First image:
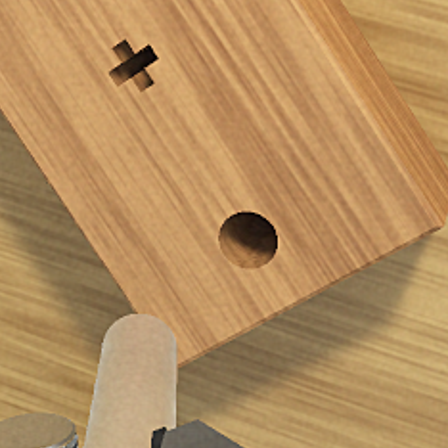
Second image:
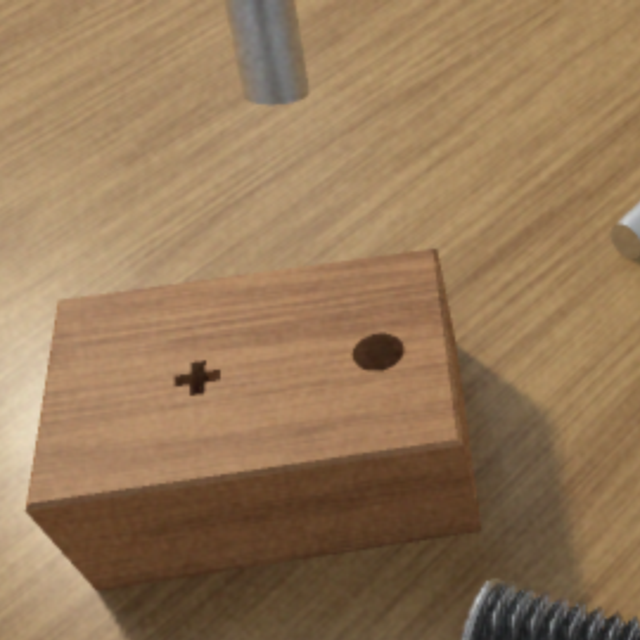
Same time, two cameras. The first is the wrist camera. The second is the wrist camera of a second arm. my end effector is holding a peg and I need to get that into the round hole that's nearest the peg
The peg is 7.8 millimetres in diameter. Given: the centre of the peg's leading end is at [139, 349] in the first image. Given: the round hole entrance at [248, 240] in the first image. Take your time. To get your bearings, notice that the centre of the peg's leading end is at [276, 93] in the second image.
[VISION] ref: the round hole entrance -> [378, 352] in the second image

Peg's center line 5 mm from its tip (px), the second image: [268, 48]
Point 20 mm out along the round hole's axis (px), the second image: [348, 252]
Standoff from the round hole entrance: 44.9 mm

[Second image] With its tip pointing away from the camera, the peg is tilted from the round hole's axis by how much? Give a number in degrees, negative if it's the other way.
-13

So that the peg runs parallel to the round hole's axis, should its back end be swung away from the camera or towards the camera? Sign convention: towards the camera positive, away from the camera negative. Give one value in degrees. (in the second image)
13
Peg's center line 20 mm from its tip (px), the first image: [132, 424]
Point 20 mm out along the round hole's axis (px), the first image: [213, 289]
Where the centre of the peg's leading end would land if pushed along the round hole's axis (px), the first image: [234, 224]

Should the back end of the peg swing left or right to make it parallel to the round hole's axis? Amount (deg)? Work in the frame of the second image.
Left, 8°

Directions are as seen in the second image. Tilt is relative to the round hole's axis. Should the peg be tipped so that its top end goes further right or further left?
left
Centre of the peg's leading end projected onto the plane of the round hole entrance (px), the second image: [360, 356]

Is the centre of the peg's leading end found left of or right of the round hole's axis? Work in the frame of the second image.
Left

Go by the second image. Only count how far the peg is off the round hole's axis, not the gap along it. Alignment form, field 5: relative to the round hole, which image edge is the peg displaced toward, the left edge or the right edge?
Left edge

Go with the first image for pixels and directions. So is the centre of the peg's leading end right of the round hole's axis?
No

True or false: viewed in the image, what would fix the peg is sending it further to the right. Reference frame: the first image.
True
